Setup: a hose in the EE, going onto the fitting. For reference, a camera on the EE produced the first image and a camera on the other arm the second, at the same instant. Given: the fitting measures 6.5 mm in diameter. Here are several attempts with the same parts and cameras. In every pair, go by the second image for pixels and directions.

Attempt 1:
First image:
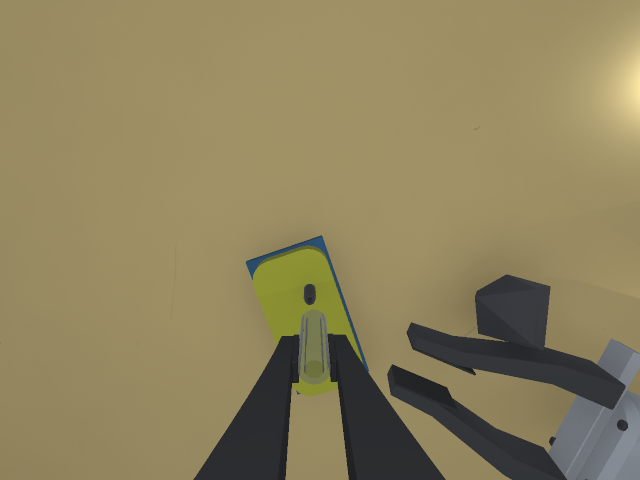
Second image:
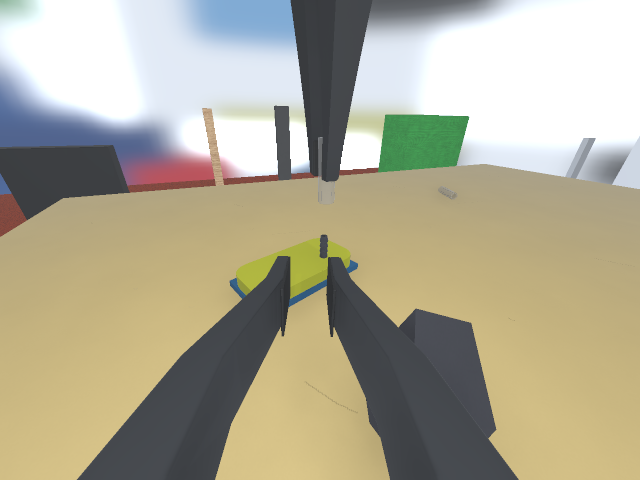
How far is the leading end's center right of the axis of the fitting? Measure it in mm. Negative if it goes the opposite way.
1
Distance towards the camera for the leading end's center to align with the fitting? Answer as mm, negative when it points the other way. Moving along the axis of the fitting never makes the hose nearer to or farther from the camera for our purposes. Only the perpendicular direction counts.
-2
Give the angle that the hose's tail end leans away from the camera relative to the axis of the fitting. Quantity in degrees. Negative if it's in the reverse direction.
0
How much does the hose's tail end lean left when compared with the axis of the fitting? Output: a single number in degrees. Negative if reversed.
0
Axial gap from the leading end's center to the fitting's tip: 27 mm

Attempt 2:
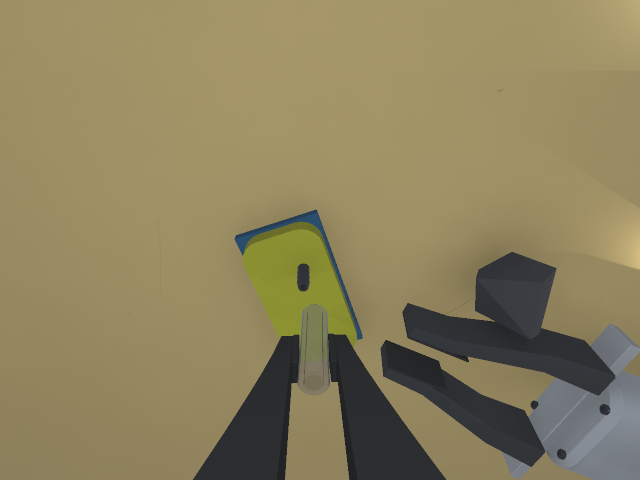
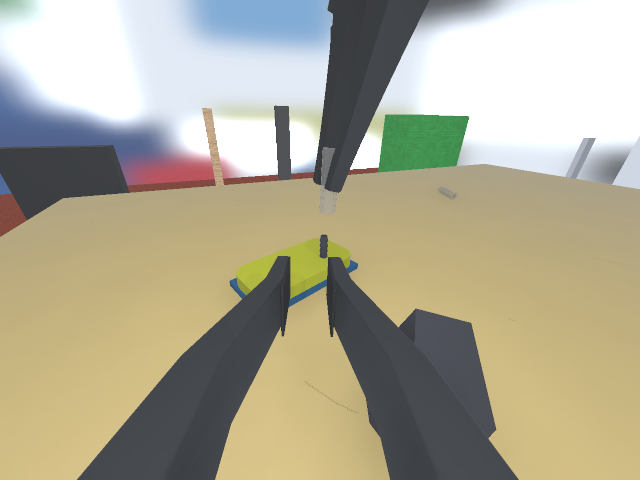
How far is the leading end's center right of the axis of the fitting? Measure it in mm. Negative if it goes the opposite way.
2
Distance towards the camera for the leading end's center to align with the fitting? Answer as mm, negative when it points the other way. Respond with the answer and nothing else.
-5
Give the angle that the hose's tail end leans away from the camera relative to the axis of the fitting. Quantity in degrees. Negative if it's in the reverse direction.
3
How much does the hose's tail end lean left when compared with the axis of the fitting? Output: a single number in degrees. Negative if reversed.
-2
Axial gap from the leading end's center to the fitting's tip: 21 mm
